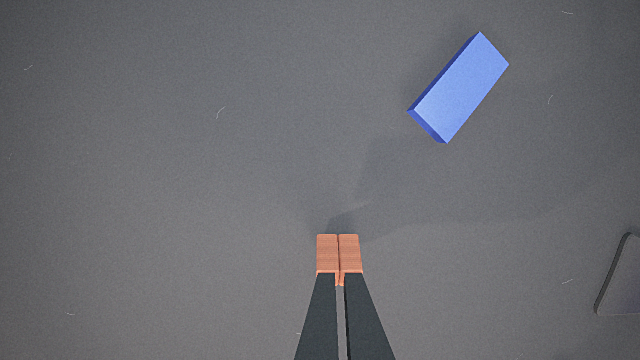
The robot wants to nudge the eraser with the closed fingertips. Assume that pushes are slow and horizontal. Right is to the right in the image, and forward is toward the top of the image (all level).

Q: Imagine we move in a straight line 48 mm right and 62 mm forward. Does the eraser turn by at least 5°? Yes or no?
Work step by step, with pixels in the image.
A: The push goes from (337, 242) to (433, 120).
In the image, it goes mostly up.
The center of mass is at (460, 86).
The push's line passes through the center of mass.
Pushing up, through the center of mass, slides it with almost no turn.
Answer: No

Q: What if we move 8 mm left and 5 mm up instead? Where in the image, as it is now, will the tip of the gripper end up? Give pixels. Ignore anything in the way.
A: (320, 245)
